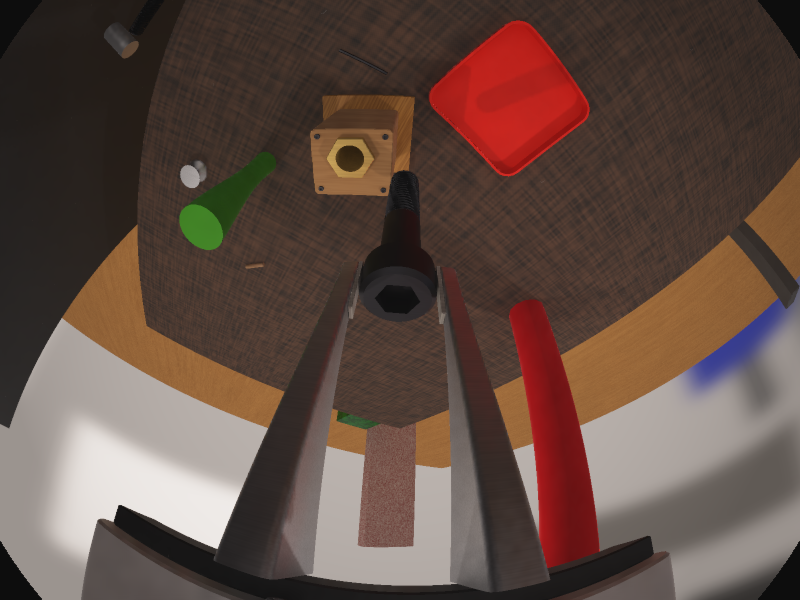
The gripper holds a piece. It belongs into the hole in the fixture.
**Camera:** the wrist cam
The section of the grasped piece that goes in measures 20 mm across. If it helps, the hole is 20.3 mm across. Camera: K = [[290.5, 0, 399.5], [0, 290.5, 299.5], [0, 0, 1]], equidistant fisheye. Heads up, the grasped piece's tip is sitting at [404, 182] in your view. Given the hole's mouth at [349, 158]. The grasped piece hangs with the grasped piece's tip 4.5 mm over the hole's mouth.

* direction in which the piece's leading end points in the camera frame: [0.04, -0.72, 0.69]
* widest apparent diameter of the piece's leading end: 26 px
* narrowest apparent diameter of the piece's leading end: 23 px
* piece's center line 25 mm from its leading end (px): [403, 198]
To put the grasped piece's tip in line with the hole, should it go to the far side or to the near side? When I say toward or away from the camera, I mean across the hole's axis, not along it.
near side
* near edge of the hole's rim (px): [352, 145]
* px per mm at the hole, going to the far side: 1.3
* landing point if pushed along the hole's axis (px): [404, 180]
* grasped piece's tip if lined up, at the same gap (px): [348, 160]
